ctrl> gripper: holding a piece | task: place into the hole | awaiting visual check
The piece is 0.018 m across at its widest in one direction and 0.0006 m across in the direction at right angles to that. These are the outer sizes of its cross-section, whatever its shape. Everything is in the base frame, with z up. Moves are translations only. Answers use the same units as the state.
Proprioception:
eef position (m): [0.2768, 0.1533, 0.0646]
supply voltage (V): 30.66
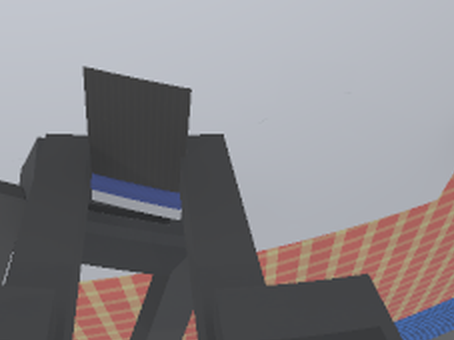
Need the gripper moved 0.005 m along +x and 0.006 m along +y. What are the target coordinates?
[0.2818, 0.1593, 0.0646]
